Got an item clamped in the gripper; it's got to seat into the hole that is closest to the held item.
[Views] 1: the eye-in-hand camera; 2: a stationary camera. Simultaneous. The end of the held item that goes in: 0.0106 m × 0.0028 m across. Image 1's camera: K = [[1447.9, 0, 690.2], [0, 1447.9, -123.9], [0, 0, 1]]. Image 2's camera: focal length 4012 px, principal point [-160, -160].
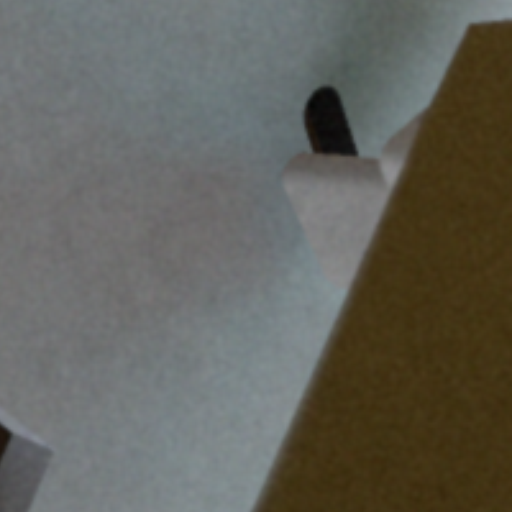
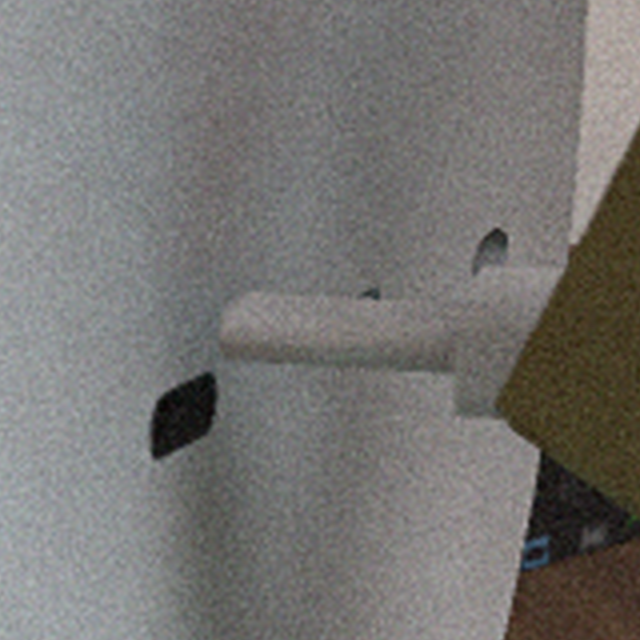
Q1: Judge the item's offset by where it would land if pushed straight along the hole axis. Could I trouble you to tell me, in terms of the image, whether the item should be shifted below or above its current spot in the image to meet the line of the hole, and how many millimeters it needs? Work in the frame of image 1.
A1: Above, 4.6 mm

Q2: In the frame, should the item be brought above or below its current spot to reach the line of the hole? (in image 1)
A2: Above

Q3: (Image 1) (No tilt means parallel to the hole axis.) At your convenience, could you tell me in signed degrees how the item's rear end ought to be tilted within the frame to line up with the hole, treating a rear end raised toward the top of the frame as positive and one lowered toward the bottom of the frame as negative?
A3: -5°

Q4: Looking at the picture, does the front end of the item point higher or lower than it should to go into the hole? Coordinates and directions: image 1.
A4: lower

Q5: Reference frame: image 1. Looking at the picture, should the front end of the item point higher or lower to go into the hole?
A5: higher

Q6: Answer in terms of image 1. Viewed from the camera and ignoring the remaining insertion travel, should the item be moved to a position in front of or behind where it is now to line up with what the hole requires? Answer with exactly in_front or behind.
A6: behind

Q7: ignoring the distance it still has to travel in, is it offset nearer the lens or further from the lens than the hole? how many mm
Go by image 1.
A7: nearer the lens, 3.4 mm

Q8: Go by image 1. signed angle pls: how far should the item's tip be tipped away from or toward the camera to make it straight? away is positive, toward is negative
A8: -9°

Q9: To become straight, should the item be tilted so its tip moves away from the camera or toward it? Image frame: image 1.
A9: It should be tilted so its tip moves toward the camera.

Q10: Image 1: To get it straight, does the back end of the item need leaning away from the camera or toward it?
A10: Away from the camera
